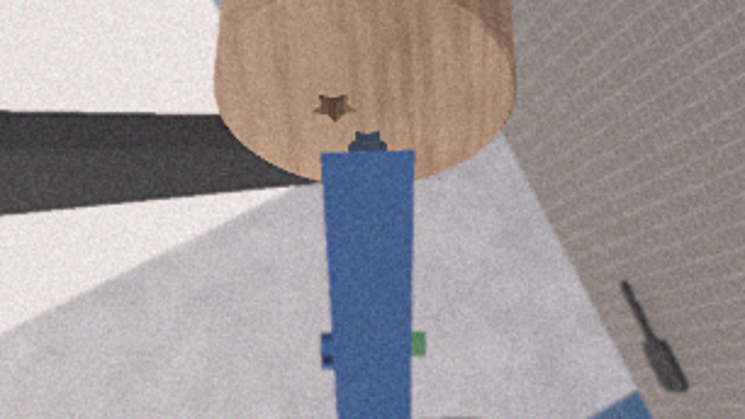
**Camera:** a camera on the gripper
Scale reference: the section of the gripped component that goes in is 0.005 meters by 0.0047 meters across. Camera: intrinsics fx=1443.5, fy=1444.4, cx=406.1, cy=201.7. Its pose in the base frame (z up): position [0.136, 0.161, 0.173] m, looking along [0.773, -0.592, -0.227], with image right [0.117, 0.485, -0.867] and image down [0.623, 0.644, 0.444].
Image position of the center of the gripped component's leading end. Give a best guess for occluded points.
(367, 140)
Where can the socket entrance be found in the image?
(334, 107)
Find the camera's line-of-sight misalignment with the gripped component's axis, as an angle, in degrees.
54
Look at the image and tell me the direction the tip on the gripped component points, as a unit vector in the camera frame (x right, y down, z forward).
[-0.03, -0.83, 0.55]
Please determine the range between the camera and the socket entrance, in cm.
18.9 cm
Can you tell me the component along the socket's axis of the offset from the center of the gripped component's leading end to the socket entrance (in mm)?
7.2
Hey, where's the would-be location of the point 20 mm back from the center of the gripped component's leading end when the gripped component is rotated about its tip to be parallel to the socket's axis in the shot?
(366, 270)
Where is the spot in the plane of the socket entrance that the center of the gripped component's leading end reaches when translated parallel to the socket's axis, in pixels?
(368, 97)
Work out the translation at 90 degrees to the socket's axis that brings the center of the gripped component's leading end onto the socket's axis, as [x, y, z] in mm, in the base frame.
[1.4, -2.3, 4.0]
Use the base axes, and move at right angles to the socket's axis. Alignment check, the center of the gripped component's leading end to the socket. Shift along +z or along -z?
+z
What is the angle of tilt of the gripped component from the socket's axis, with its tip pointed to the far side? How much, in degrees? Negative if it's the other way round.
-4
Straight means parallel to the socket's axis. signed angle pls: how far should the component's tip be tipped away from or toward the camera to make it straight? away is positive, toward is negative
+4°
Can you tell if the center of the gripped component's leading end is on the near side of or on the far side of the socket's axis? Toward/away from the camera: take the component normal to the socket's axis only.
near side
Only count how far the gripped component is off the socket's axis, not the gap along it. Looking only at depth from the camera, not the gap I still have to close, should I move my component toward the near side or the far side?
Toward the far side.
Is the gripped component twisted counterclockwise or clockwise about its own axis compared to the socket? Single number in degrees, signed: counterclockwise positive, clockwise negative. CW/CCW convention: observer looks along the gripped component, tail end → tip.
-1
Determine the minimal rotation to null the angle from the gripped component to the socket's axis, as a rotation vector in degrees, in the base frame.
[1, -2, 3]
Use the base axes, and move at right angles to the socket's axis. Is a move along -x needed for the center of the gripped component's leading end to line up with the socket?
no
